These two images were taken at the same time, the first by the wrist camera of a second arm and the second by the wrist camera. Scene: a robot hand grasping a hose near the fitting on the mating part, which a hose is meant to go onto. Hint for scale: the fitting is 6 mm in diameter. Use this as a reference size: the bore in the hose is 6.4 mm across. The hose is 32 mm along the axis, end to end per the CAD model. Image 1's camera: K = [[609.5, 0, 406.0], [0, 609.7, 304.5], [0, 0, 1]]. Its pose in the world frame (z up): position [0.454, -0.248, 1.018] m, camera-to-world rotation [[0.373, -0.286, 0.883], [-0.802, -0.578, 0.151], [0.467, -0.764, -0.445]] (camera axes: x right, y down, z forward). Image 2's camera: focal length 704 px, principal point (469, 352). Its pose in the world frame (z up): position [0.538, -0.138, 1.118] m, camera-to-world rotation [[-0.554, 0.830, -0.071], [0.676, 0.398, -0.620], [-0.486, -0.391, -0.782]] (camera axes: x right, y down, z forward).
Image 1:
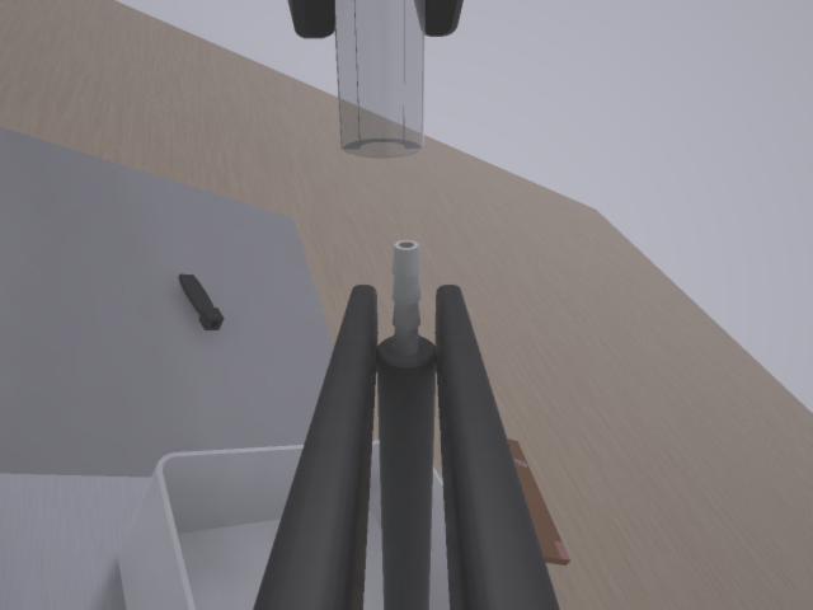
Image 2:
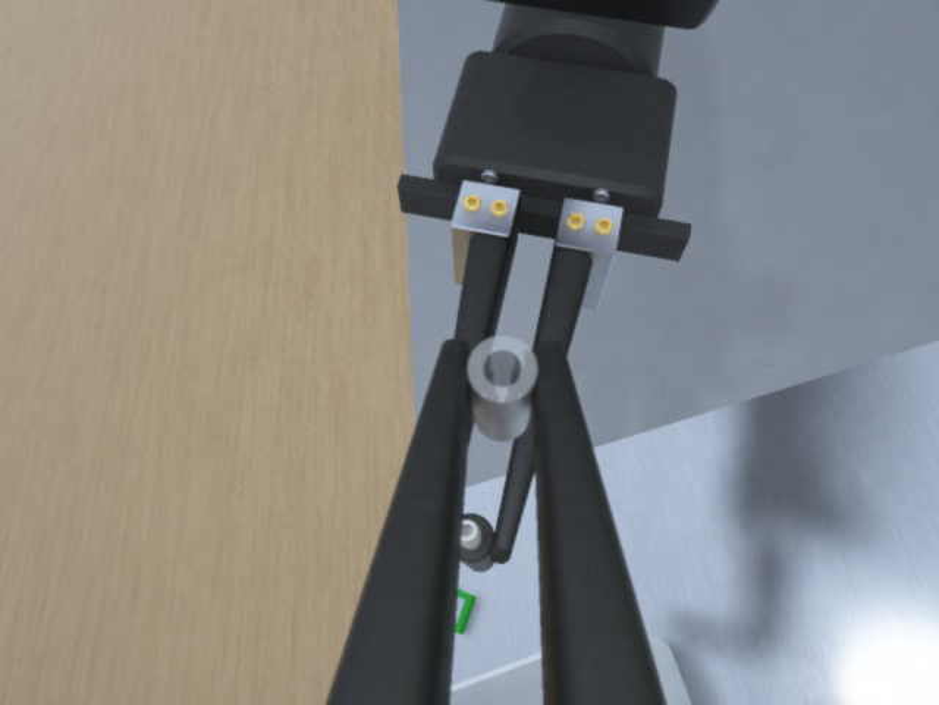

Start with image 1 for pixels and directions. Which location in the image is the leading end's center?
(382, 147)
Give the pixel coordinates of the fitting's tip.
(406, 244)
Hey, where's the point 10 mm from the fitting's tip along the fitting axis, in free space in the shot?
(406, 194)
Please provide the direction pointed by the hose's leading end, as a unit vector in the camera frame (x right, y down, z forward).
[0.00, 0.88, 0.48]
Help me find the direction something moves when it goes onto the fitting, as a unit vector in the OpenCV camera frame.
[0.00, 0.88, 0.48]
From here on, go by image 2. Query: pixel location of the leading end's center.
(501, 414)
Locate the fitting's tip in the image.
(466, 530)
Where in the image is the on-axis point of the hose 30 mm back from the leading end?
(502, 372)
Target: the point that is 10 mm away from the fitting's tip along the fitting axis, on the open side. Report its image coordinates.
(464, 526)
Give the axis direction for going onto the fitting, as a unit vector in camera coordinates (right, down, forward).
[0.04, 0.32, 0.95]
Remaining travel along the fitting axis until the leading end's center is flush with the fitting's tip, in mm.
24.6 mm
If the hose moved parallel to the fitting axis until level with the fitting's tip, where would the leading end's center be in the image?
(501, 438)
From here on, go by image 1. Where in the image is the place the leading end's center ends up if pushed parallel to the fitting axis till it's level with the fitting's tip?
(385, 301)
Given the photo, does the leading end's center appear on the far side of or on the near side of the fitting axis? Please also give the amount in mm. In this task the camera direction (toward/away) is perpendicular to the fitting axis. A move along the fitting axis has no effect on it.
Near side, 22.8 mm
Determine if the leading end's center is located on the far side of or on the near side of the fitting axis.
Near side
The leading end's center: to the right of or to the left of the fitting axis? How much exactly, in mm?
Left, 3.8 mm
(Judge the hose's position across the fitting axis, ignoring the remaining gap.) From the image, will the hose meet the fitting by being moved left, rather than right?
No
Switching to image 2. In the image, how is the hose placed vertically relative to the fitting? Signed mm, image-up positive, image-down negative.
+21.6 mm
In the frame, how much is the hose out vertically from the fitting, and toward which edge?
21.6 mm, toward the top edge
